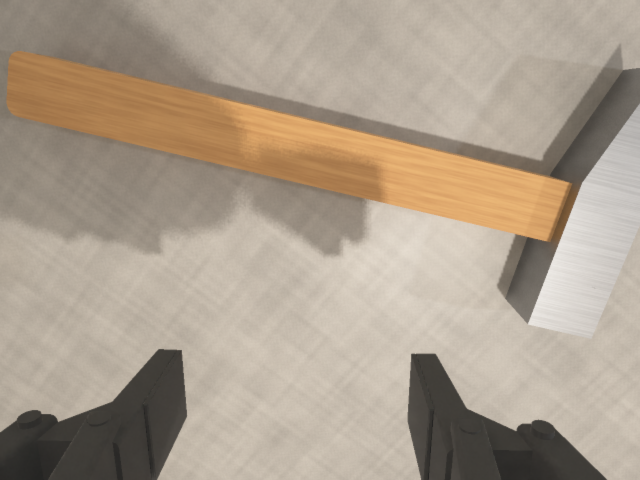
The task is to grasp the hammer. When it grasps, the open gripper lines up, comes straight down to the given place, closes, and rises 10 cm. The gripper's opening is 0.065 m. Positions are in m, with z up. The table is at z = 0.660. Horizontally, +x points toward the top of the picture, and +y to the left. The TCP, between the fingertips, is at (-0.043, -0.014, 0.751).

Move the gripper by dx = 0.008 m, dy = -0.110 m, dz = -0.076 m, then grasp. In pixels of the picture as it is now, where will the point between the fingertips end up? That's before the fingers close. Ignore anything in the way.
(564, 275)

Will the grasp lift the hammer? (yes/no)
yes

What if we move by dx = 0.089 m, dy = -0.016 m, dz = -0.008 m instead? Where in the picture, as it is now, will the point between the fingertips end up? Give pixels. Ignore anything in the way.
(356, 61)

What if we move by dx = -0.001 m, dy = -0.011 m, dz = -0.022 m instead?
(333, 351)

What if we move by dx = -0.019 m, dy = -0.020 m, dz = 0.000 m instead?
(364, 442)

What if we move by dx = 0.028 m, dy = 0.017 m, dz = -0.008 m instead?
(239, 284)
